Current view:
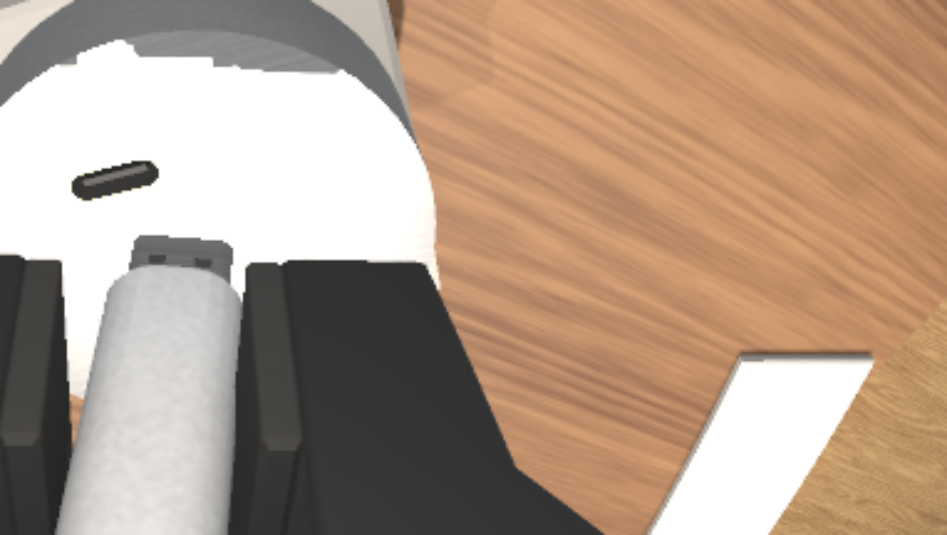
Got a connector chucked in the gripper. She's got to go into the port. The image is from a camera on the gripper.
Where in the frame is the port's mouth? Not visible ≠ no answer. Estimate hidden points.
(114, 179)
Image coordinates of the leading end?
(183, 246)
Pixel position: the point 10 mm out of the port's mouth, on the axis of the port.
(110, 241)
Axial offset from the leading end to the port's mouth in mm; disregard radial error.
17.6 mm
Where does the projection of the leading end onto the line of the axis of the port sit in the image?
(106, 295)
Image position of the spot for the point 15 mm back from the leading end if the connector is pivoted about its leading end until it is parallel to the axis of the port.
(185, 375)
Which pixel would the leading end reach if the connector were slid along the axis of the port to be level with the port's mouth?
(181, 134)
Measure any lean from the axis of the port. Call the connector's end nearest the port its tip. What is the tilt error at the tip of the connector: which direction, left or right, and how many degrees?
Right, 6°
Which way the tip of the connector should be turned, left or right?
It should be turned to the left.
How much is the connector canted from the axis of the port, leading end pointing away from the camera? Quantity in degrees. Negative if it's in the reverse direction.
-2
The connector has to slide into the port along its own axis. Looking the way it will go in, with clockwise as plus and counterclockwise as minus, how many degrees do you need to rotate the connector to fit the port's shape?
-18°
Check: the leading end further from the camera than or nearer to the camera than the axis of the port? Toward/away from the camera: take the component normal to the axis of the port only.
nearer
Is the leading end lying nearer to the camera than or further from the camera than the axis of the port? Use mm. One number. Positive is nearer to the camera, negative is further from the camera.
+5.5
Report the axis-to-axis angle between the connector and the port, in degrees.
6
